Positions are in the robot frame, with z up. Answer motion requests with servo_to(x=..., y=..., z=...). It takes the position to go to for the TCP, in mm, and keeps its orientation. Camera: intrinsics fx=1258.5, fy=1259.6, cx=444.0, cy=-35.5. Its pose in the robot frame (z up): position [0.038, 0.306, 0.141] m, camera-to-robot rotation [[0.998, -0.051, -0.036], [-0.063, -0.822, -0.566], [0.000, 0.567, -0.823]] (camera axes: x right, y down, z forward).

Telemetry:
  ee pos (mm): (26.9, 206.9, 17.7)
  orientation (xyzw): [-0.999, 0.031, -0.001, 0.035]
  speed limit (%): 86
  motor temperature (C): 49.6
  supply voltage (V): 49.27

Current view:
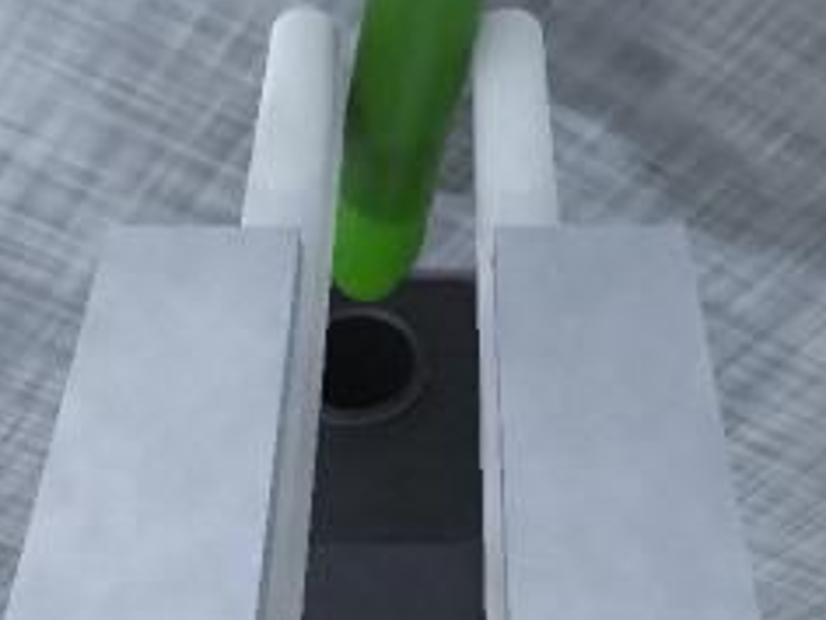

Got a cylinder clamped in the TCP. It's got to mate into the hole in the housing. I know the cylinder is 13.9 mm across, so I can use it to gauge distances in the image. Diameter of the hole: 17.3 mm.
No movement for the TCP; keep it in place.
servo_to(x=26.9, y=206.9, z=17.7)

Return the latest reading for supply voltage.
49.27 V
